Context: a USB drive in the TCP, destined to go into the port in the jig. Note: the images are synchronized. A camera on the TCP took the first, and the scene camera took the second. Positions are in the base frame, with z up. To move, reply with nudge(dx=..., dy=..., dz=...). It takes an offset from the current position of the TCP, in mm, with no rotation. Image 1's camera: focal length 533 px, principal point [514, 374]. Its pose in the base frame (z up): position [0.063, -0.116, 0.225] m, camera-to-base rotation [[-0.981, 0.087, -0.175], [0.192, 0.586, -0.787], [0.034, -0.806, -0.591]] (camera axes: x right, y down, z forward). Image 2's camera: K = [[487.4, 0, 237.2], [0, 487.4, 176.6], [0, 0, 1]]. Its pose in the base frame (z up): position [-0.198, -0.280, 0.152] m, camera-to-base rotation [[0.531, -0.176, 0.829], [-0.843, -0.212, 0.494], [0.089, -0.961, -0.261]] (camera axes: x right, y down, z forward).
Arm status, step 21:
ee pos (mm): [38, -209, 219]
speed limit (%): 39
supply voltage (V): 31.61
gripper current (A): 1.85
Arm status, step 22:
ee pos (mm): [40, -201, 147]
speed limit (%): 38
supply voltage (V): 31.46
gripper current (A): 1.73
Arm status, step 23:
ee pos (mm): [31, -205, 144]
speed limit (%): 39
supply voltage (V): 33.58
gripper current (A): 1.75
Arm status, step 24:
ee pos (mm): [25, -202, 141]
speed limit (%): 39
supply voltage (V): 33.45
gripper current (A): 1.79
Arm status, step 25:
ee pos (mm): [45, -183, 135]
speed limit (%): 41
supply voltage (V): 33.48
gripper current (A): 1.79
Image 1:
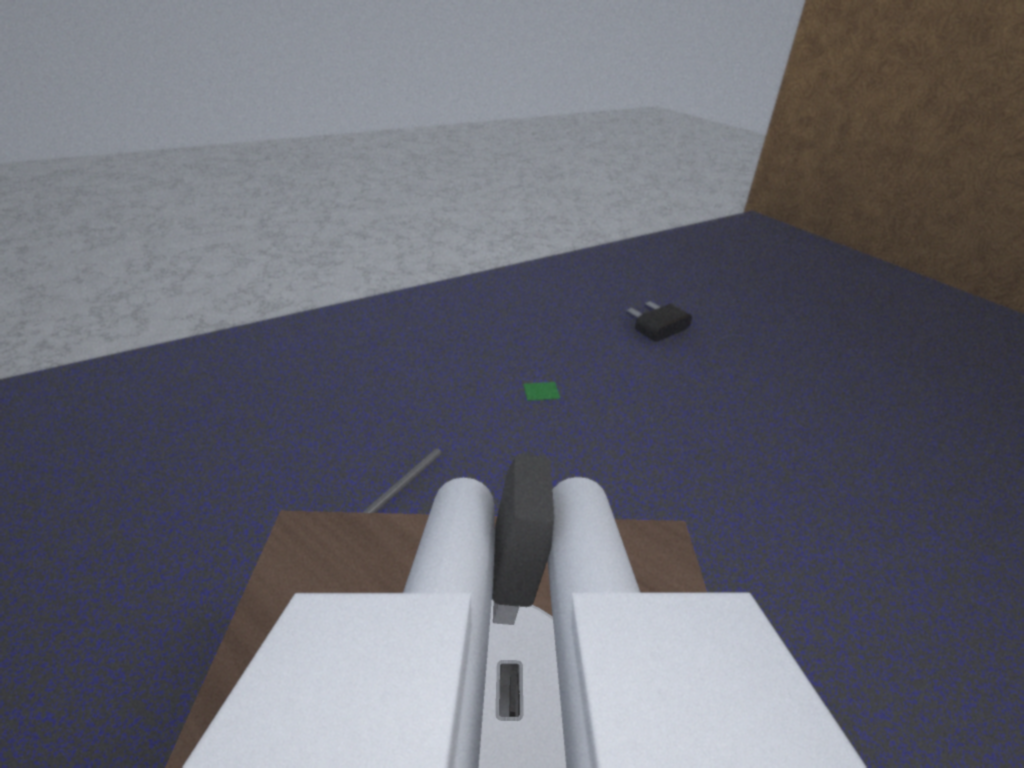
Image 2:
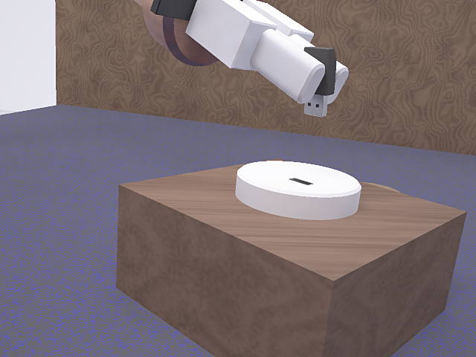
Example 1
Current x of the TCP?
45
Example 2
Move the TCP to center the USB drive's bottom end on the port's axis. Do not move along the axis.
nudge(dx=-2, dy=2, dz=0)
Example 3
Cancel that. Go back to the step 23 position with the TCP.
nudge(dx=-14, dy=-22, dz=9)
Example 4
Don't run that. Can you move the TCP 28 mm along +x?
nudge(dx=28, dy=0, dz=0)
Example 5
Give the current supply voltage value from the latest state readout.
33.48 V
